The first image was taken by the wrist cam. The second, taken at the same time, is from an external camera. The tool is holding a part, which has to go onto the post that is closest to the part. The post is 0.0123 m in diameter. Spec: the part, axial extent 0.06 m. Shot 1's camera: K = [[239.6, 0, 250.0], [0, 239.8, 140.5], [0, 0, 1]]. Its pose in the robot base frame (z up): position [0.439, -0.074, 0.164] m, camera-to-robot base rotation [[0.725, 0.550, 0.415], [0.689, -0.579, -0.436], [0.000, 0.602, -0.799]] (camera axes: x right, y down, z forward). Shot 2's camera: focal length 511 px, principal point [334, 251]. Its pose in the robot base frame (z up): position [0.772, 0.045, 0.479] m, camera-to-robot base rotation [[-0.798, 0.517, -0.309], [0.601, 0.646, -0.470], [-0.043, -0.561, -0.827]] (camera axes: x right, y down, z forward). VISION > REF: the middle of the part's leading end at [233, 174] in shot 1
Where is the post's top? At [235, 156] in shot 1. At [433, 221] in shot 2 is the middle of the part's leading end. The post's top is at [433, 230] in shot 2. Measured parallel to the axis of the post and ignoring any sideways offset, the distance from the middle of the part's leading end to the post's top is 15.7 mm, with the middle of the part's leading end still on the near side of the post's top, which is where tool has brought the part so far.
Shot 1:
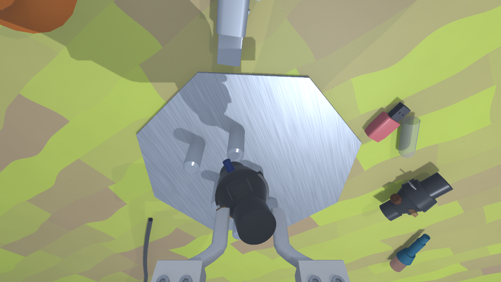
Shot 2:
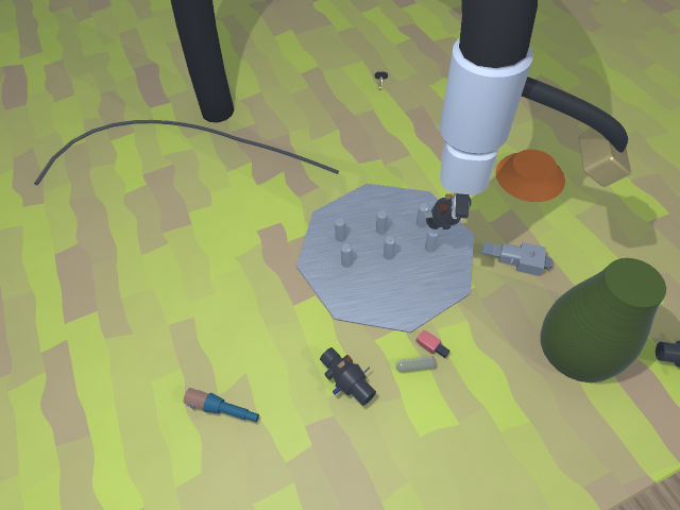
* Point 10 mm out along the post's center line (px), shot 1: [234, 166]
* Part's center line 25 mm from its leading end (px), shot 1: [240, 191]
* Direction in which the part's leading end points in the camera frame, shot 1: [-0.24, -0.25, 0.94]
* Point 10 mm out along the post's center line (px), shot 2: [434, 225]
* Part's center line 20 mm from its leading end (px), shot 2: [443, 214]
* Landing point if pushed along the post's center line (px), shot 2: [432, 230]
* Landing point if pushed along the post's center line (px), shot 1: [234, 158]
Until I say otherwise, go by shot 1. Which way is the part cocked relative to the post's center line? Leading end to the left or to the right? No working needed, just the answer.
Left
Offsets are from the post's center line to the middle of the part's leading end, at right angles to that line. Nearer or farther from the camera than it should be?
farther
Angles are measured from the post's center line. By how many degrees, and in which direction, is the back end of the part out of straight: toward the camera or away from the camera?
23°, toward the camera
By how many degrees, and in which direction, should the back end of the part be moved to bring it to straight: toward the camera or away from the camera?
23°, away from the camera
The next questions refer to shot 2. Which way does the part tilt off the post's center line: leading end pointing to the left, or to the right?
Left
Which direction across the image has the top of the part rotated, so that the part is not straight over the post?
Right
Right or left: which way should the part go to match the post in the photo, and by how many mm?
Right, 1.6 mm
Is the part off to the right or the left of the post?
It's off to the left.
